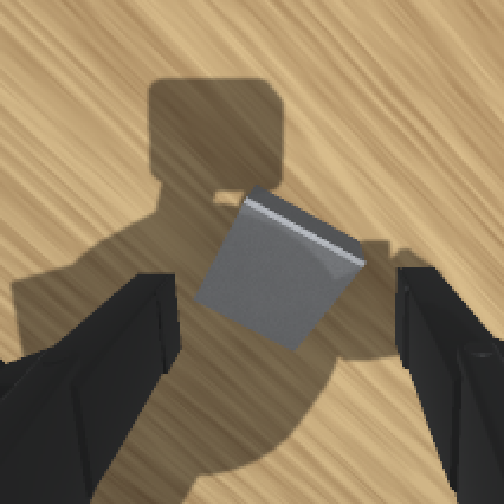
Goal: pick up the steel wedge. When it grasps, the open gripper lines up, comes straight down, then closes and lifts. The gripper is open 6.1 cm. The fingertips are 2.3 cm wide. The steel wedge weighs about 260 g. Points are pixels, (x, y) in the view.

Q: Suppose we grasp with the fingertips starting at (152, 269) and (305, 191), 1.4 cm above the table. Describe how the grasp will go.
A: It slips out of the fingers as they lift.
